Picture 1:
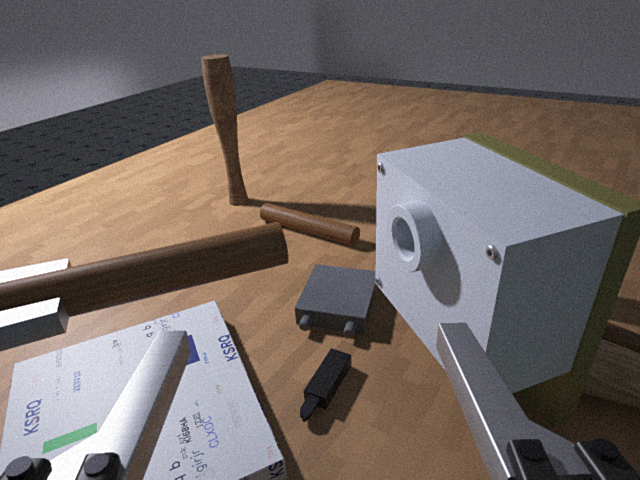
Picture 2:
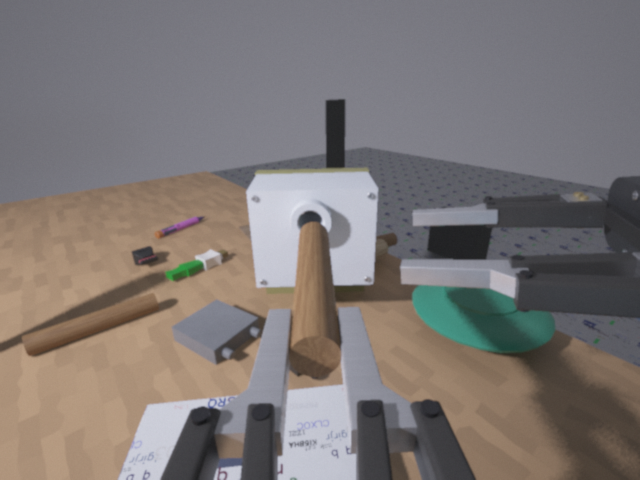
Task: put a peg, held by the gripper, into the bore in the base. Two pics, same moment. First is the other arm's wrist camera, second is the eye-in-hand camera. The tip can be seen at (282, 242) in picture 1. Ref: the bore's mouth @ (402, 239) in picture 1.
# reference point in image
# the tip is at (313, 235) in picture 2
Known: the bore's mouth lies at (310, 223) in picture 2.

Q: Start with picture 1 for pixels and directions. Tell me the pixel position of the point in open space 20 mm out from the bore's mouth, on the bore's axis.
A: (362, 248)
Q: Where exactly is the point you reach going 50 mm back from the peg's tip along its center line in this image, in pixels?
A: (153, 272)
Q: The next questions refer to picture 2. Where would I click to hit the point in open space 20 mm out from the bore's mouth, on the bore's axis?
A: (310, 233)
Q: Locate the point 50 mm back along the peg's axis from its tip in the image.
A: (314, 278)
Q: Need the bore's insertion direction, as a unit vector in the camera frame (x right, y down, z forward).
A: [-0.02, -0.41, 0.91]
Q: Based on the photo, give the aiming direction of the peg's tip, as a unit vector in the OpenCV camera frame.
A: [-0.02, -0.41, 0.91]
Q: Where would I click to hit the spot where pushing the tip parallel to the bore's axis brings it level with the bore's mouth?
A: (313, 205)
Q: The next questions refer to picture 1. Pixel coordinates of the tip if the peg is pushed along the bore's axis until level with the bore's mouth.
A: (406, 213)
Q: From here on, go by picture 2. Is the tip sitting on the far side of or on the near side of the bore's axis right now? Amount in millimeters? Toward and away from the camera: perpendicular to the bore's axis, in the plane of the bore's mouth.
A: Near side, 14.2 mm
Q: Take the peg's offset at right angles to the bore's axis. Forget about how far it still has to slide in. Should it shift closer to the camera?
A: No
